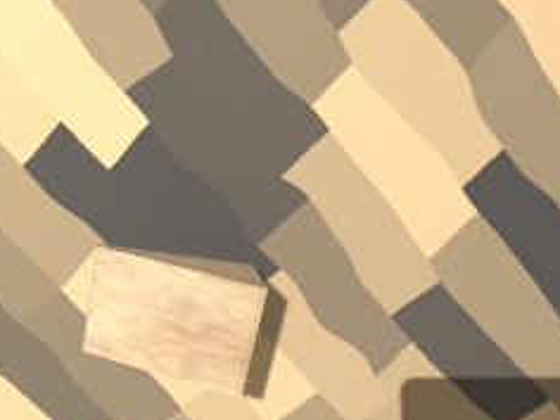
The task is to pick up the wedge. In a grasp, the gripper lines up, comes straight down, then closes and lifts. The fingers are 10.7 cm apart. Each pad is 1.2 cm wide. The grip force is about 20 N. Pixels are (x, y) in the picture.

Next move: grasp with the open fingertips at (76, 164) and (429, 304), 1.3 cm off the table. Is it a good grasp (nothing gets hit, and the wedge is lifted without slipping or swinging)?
No.
